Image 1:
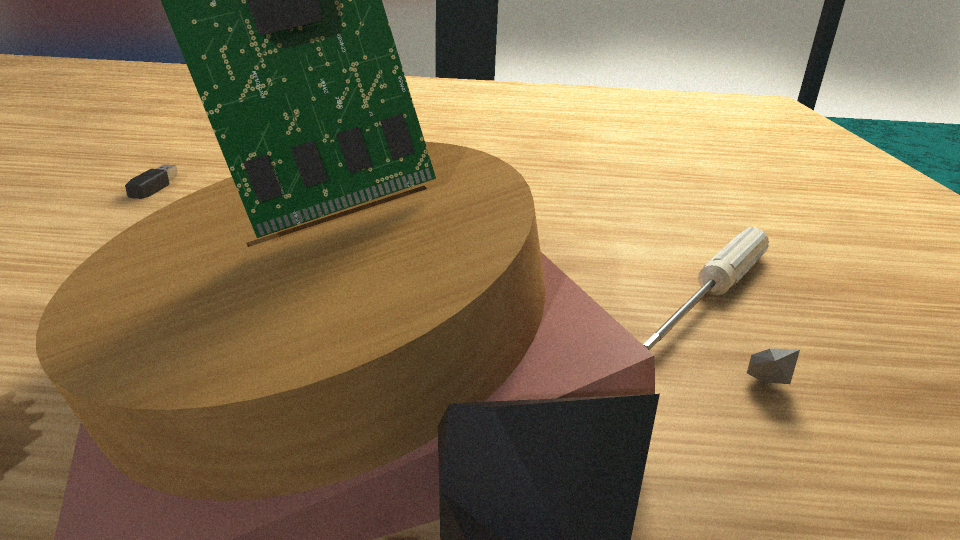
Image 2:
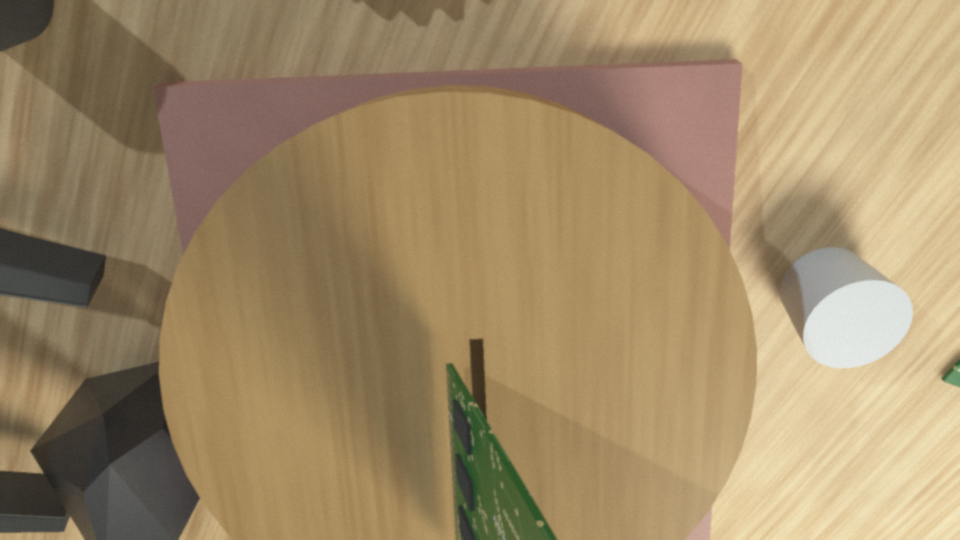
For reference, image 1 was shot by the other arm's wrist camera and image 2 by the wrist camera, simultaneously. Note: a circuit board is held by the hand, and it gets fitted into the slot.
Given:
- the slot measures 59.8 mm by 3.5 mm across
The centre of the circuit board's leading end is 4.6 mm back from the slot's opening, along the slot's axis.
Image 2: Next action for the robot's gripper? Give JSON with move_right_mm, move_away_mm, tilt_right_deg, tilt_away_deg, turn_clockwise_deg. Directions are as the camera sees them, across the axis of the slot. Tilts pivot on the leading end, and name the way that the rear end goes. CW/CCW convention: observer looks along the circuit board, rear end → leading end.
{"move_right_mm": 6.6, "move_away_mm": -3.6, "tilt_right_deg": -16, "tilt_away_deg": 2, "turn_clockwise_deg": 0}
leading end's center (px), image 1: (349, 207)
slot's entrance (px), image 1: (339, 215)
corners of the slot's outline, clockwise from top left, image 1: (246, 242), (424, 185), (427, 188), (247, 247)
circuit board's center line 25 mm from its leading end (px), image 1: (321, 128)
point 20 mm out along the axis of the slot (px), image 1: (320, 157)
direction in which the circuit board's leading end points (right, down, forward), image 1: [0.27, 0.92, 0.29]
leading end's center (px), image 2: (454, 468)
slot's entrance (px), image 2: (481, 446)
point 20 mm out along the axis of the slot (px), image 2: (481, 495)
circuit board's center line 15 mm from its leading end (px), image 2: (470, 504)
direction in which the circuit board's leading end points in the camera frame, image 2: [-0.29, -0.26, 0.92]
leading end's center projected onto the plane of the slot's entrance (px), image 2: (455, 458)
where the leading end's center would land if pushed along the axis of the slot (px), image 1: (353, 220)
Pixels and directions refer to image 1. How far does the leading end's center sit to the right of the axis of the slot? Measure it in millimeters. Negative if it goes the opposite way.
4
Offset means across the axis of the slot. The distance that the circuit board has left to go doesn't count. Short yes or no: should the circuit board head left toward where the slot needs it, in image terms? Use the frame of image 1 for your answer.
Yes
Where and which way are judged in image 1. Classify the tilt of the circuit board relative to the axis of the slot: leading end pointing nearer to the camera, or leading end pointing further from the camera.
nearer
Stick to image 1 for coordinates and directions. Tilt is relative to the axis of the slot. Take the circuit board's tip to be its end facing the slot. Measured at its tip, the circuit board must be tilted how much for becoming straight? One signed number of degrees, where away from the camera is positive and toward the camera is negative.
+16°
